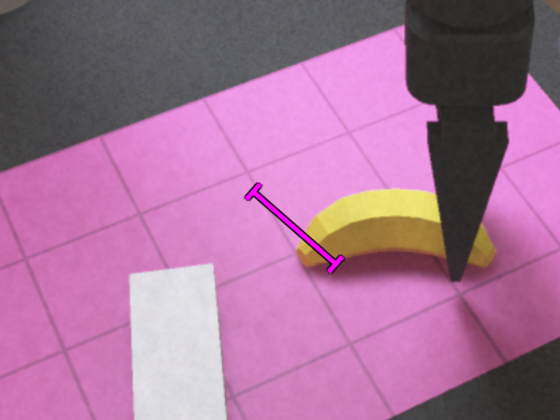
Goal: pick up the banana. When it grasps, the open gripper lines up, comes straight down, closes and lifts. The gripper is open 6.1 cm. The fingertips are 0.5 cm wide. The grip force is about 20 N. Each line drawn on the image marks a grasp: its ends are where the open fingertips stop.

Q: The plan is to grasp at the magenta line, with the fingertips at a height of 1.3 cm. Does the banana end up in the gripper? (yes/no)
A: no
